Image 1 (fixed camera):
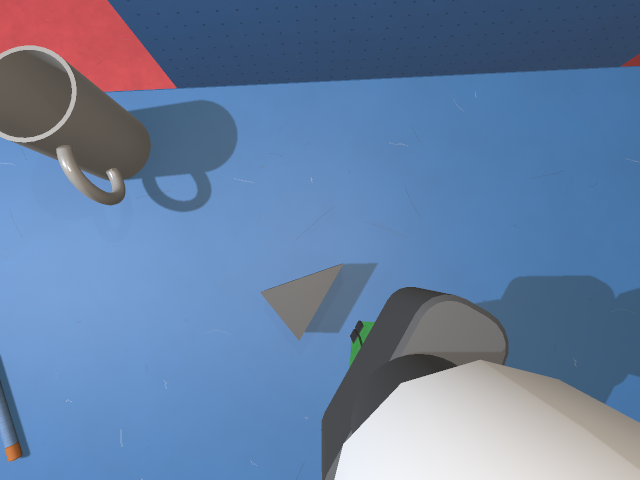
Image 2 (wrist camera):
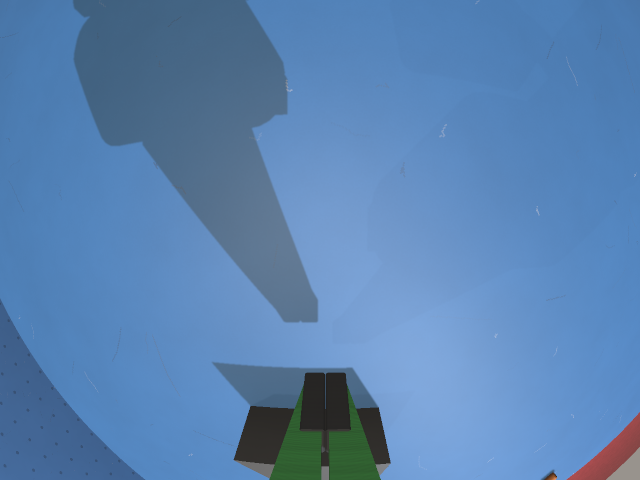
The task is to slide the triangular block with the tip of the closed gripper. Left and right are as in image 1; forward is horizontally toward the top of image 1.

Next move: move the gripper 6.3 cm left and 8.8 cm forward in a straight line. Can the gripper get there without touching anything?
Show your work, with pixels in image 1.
Path of the gripper's tip: (360, 331) to (284, 226)
Height above the table: 2.7 cm to 2.7 cm
After 3.9 cm, a finger hits the triangular block at (323, 297).
Answer: No
